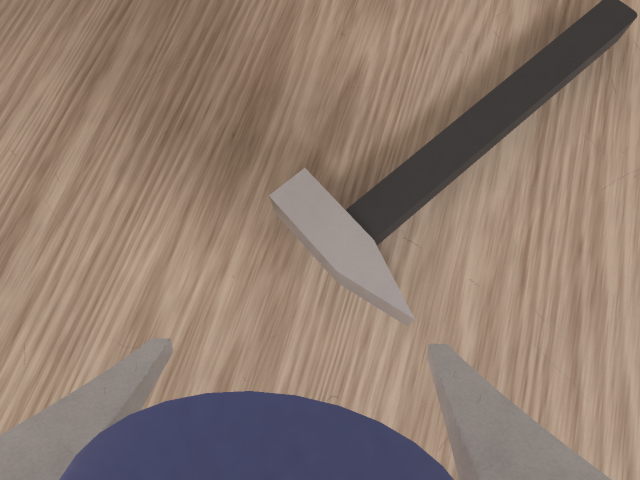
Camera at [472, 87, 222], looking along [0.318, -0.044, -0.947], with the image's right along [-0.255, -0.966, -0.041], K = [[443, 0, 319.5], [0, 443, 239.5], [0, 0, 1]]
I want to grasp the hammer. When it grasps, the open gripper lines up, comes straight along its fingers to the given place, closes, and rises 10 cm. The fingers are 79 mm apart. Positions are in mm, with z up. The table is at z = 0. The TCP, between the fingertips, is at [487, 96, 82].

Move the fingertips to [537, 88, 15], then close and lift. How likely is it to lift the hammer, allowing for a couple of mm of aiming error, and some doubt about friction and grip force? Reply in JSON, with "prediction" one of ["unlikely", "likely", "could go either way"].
{"prediction": "unlikely"}
